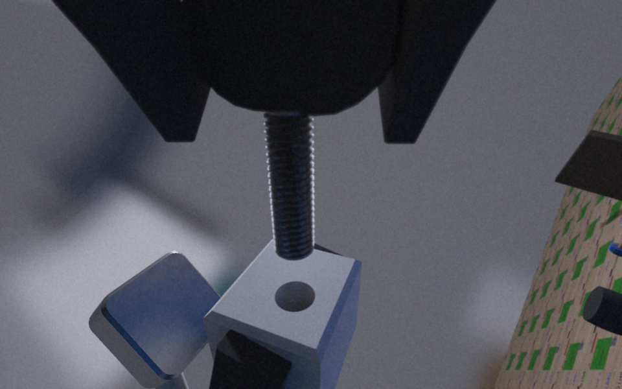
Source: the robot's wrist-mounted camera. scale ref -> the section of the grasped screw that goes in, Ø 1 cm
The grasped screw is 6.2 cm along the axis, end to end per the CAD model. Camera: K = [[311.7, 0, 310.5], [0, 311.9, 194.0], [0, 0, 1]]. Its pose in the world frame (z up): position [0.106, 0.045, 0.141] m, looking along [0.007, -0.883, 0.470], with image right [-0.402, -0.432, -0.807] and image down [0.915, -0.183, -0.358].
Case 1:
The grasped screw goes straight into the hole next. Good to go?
Yes. It's lined up and straight, so push it straight in.
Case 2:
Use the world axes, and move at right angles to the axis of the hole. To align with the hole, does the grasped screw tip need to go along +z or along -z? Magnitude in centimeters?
0.0 cm
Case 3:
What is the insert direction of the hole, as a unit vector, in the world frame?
[0.81, -0.58, -0.10]
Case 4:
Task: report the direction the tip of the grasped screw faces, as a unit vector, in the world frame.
[0.81, -0.58, -0.10]
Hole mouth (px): (294, 295)
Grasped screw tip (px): (294, 248)
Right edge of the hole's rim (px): (315, 294)
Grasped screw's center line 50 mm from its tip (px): (283, 14)
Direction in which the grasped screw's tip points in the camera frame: [0.01, 0.88, 0.47]
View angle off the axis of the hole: 44.0 degrees
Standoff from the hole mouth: 1.6 cm
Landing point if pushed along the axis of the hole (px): (296, 295)
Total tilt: 0.2 degrees
